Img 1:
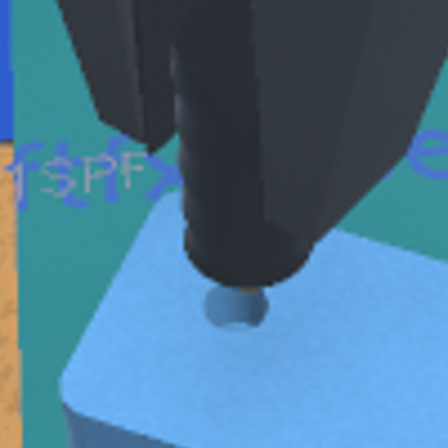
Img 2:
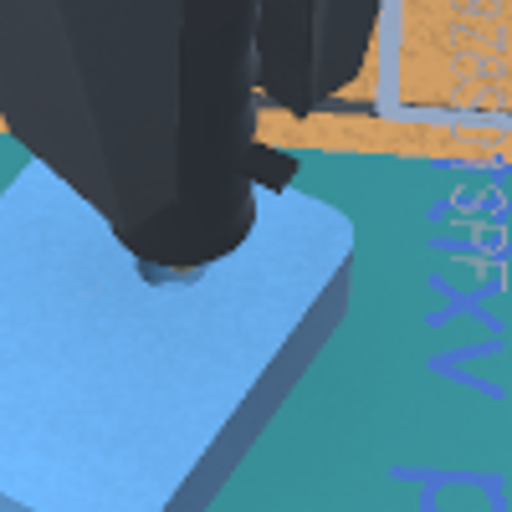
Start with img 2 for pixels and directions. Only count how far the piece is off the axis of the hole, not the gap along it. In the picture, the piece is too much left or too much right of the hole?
Too much right
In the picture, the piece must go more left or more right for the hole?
More left
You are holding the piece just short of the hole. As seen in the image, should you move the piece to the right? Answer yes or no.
No
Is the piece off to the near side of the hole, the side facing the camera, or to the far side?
near
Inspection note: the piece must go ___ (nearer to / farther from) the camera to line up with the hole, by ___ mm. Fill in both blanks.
Farther from, 2 mm
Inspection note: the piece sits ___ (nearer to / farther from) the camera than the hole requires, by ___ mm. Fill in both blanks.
Nearer to, 2 mm
